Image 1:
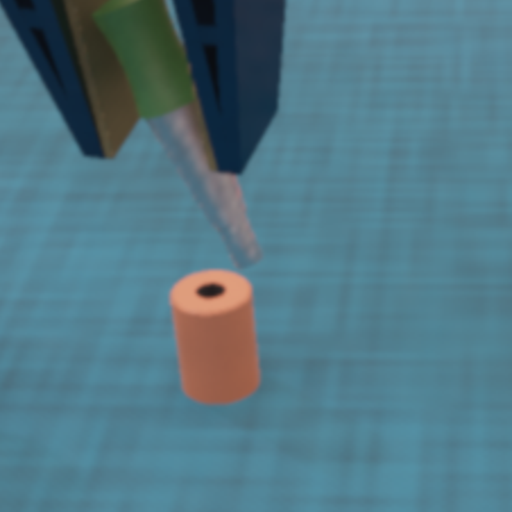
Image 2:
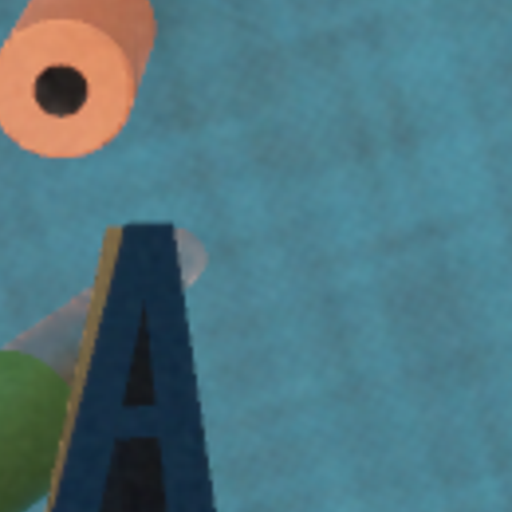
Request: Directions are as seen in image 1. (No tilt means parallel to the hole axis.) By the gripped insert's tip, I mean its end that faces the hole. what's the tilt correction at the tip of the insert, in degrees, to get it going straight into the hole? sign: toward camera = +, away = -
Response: -8°
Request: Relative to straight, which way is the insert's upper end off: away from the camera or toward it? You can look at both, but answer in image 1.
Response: Its upper end is off away from the camera.
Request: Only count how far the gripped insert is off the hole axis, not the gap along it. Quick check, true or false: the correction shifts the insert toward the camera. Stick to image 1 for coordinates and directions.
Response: False
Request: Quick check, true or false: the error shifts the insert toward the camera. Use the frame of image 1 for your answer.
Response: True
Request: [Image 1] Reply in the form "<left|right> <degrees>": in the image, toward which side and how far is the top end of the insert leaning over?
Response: left 19
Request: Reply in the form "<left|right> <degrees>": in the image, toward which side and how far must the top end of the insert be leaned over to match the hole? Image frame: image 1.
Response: right 19
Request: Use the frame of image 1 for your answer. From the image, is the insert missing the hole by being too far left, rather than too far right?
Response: No
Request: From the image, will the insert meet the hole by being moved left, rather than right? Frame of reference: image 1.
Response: Yes
